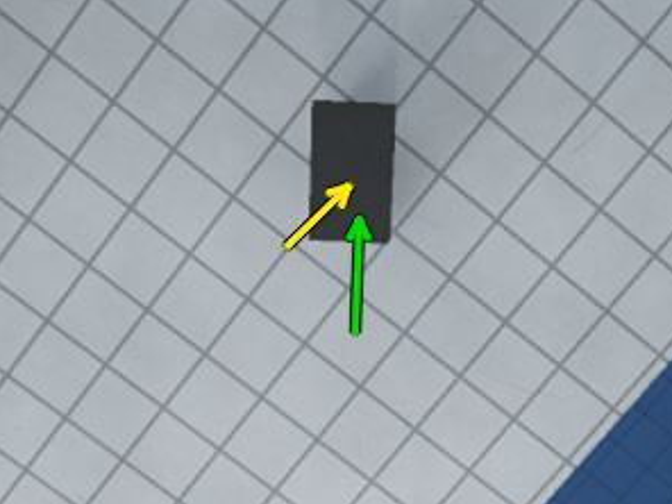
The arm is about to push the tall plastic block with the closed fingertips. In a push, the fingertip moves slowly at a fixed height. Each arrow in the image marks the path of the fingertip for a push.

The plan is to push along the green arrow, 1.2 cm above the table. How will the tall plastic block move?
It slides along with almost no turn.
